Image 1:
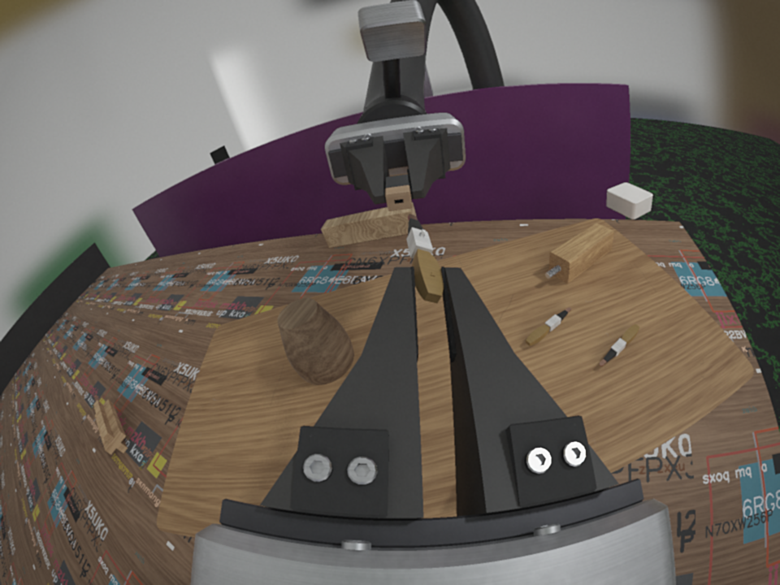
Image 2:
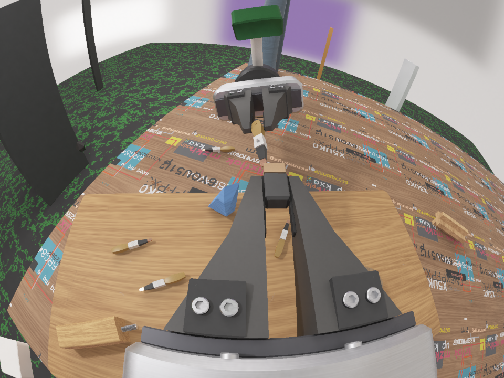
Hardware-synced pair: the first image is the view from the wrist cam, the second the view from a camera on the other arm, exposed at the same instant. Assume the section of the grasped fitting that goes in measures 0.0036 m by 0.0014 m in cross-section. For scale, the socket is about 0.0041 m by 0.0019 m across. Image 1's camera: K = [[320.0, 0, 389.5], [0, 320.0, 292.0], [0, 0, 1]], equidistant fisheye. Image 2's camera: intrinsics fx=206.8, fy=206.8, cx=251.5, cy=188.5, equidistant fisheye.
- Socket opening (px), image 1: [398, 201]
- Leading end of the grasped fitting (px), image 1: [411, 215]
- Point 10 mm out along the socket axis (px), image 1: [399, 210]
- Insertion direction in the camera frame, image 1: [0.00, -0.65, 0.76]
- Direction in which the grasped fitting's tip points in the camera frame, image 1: [-0.07, -0.65, 0.75]
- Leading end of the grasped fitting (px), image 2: [264, 166]
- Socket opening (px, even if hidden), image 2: [273, 169]
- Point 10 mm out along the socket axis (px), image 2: [272, 157]
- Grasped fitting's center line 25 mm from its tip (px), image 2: [260, 142]
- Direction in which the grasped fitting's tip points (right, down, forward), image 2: [0.06, 0.72, -0.69]
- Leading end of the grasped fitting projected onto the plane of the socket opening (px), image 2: [264, 174]
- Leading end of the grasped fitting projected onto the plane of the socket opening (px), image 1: [410, 208]
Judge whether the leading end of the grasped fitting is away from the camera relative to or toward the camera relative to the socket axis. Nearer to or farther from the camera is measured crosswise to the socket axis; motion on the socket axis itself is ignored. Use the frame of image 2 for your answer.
Away
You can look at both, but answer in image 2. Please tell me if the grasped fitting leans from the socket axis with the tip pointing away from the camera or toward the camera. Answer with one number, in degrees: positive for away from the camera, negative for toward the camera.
-1
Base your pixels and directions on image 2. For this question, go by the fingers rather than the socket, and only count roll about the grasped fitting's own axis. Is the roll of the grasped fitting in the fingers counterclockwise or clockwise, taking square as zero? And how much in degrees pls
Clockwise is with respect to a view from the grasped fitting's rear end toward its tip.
Can't tell exactly from this view: somewhere between 44 degrees clockwise and 11 degrees clockwise. I'd look again from closer, or from another side.
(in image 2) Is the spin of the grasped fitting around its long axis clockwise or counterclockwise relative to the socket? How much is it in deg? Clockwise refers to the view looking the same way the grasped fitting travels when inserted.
Hard to tell from this view: somewhere between 37 degrees clockwise and 4 degrees clockwise. A closer look or another angle would help.
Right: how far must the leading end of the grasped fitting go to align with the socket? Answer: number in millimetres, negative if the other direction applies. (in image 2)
5.2
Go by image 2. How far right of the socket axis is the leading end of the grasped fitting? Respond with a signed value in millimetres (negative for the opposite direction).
-5.2
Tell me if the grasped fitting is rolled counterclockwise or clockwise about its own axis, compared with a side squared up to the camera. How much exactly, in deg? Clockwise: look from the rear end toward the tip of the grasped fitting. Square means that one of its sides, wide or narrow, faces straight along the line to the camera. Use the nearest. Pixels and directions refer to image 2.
Hard to tell from this view: probably between 45 degrees clockwise and 3 degrees counterclockwise. A closer look or another angle would help.
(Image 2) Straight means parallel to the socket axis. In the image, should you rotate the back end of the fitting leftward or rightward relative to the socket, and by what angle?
Rightward, 4°
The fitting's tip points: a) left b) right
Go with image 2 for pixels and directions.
b
